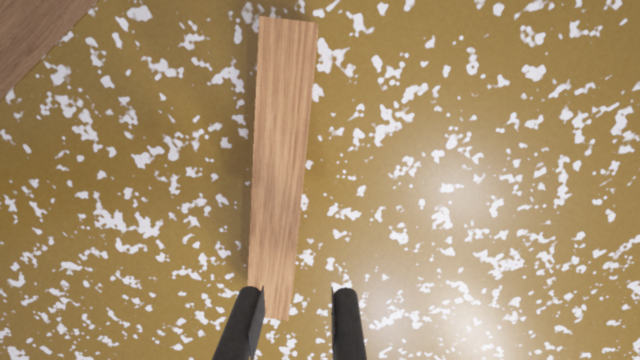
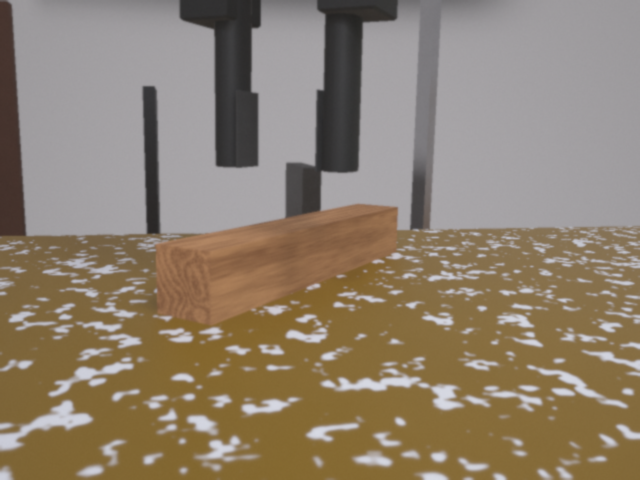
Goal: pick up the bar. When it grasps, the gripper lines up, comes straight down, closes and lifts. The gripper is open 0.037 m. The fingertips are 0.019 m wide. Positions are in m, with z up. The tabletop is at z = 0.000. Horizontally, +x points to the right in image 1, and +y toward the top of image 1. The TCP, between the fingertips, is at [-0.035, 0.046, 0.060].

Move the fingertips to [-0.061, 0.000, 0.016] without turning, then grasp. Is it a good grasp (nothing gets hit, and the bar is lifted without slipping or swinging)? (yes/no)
yes

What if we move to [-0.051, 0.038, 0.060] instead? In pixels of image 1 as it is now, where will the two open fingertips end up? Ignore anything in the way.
[238, 311] and [303, 312]

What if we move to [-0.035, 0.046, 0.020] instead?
[275, 258] and [330, 259]
